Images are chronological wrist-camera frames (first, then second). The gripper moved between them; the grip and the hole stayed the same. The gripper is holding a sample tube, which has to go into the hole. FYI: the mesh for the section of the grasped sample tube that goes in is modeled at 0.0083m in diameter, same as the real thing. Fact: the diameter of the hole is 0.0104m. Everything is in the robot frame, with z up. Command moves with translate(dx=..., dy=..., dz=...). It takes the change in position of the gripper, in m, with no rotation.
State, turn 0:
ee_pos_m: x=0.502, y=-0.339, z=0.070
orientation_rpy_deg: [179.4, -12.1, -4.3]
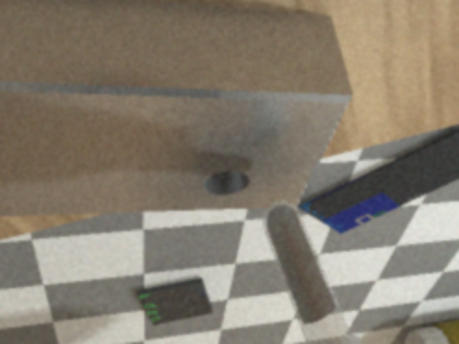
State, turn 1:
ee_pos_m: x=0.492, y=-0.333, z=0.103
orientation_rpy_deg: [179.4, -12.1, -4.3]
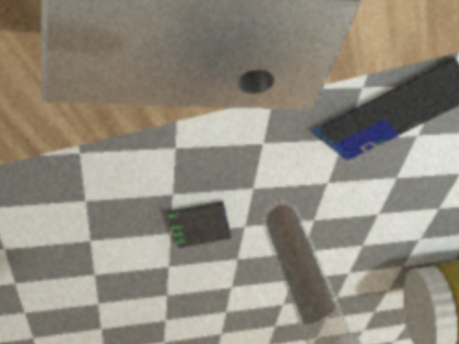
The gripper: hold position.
translate(dx=0.000, dy=0.000, dz=0.000)
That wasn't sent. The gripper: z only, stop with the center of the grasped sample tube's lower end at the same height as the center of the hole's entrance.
translate(dx=0.000, dy=0.000, dz=-0.043)
